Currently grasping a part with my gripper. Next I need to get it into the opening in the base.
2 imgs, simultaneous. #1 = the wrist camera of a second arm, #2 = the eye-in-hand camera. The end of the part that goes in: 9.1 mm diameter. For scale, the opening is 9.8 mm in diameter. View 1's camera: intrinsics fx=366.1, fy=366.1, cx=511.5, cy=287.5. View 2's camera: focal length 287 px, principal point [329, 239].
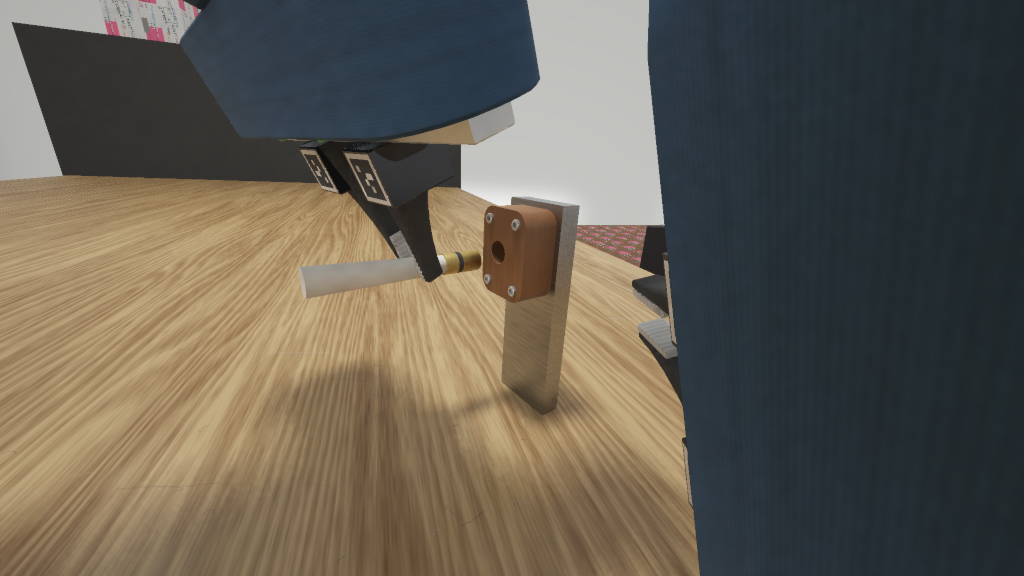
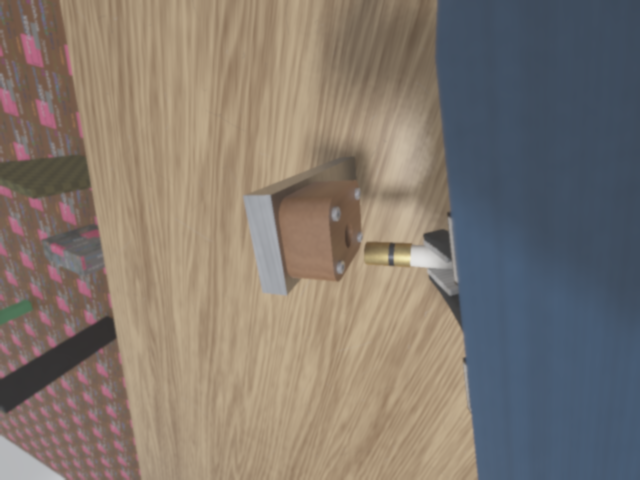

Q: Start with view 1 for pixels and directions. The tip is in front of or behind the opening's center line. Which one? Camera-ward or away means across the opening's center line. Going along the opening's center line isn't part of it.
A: Behind
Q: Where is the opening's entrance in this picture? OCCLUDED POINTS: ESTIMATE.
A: [497, 252]
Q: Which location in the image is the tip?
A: [476, 259]
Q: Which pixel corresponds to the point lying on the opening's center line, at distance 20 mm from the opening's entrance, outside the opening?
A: [457, 257]
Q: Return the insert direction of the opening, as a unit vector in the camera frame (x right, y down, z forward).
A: [0.79, -0.16, 0.59]
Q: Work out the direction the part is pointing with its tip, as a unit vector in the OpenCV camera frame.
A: [0.79, -0.16, 0.59]
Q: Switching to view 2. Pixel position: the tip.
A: [366, 252]
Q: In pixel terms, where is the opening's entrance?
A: [348, 234]
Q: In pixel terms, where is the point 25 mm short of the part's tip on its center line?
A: [434, 256]
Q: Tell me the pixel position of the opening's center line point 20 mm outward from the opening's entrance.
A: [404, 236]
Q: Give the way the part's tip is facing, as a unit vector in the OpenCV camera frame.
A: [-0.94, -0.04, 0.34]
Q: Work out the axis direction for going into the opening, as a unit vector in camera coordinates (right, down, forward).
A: [-0.94, -0.04, 0.34]
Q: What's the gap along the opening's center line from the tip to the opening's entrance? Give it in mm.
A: 5.0 mm
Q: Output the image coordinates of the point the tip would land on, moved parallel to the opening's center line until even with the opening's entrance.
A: [353, 252]
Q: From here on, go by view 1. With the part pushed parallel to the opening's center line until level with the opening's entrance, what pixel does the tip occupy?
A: [485, 258]
